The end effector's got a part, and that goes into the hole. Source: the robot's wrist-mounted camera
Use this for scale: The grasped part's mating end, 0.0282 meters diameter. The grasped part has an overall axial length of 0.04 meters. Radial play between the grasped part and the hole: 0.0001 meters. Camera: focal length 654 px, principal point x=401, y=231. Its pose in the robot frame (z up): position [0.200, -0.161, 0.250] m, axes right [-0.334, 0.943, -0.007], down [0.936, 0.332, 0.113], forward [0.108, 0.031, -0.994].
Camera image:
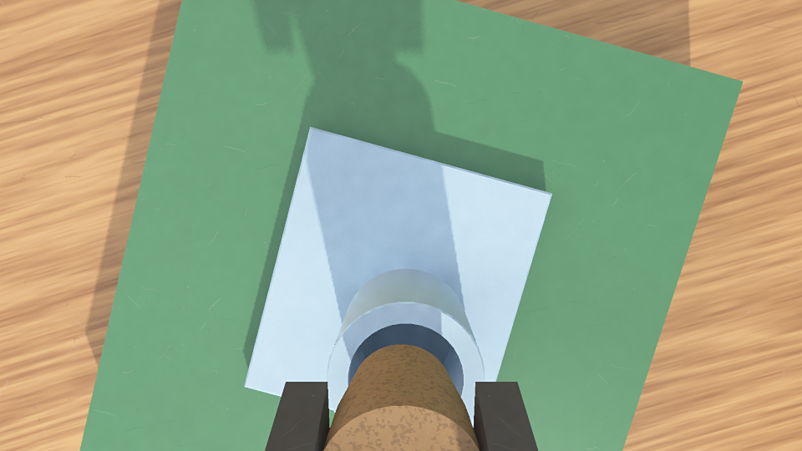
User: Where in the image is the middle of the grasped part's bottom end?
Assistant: x=401, y=392
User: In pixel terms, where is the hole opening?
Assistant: x=405, y=380
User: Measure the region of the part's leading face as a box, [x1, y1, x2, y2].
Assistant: [352, 344, 451, 438]
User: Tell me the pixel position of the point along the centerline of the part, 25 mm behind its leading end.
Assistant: x=401, y=445
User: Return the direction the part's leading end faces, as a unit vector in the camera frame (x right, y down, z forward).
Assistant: [0.00, -0.17, 0.99]
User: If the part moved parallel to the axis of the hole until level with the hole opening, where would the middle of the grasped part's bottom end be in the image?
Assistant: x=401, y=380
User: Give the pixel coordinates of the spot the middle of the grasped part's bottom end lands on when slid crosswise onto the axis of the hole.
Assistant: x=405, y=392
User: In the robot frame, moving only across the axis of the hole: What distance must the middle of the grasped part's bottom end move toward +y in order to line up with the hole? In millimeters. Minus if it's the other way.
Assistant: 1
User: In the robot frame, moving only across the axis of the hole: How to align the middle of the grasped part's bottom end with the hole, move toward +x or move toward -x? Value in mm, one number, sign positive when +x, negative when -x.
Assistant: 0
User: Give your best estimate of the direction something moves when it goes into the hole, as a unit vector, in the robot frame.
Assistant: [0.00, 0.00, -1.00]
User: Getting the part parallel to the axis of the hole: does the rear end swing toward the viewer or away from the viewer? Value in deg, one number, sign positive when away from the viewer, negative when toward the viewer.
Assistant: -3
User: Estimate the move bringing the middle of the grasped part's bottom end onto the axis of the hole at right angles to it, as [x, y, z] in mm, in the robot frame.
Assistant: [-0.3, 0.9, 0.0]
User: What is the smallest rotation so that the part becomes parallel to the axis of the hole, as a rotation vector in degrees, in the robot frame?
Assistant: [1, -3, 0]
